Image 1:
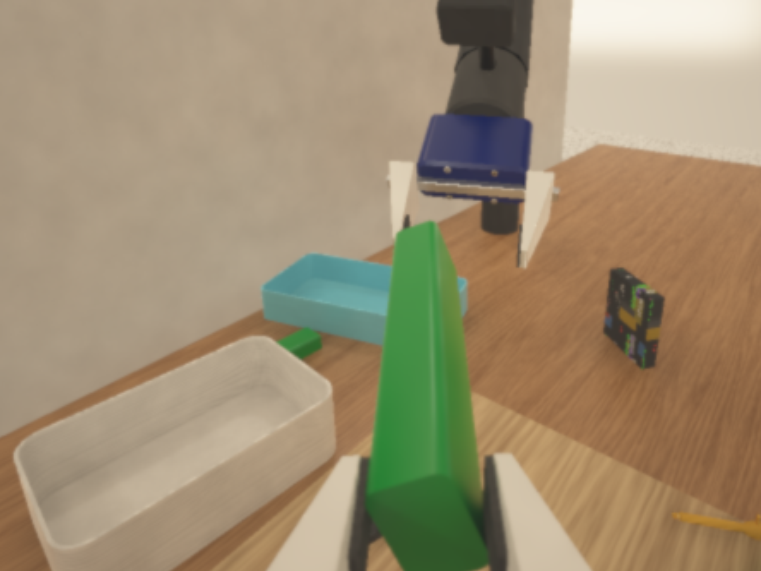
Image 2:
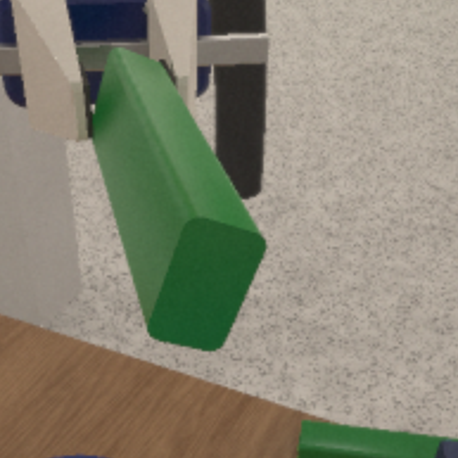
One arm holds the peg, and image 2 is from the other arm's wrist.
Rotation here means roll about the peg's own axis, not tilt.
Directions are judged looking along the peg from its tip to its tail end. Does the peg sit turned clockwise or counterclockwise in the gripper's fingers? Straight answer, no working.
clockwise
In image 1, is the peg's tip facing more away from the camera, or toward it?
away
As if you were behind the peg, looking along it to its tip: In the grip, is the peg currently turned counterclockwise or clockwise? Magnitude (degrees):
counterclockwise, 21°
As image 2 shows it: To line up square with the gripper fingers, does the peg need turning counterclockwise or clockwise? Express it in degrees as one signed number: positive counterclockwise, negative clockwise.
+21
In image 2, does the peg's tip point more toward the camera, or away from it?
toward
